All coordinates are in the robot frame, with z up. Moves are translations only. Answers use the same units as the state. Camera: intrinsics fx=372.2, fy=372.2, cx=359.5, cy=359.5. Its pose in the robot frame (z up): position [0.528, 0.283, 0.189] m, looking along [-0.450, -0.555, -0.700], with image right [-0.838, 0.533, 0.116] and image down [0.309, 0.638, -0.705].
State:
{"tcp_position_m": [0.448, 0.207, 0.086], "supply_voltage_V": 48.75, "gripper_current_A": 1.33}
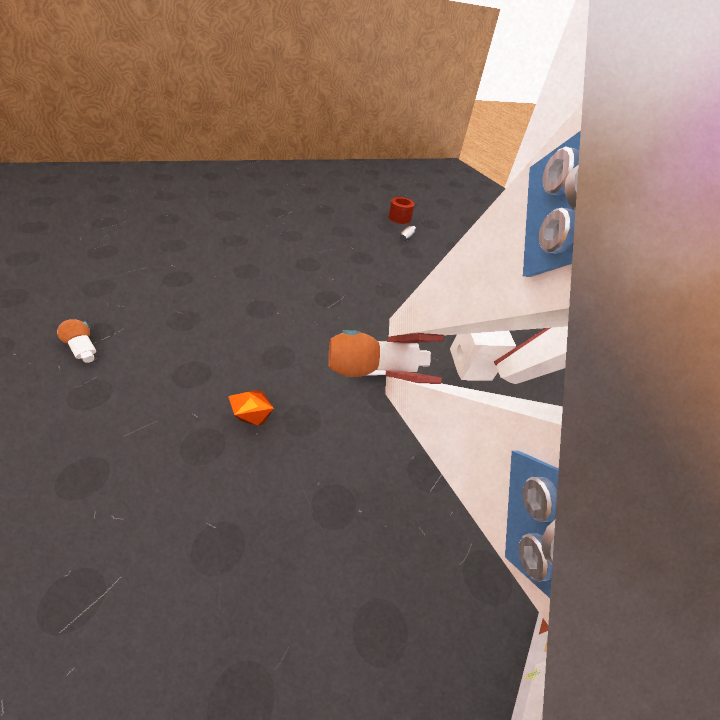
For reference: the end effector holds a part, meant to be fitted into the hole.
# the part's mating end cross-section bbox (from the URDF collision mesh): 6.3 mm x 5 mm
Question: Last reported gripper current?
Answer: 1.33 A
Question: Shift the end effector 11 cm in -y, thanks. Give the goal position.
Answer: [0.448, 0.097, 0.086]
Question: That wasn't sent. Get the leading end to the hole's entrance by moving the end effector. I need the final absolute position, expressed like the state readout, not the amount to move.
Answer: [0.431, 0.208, 0.084]
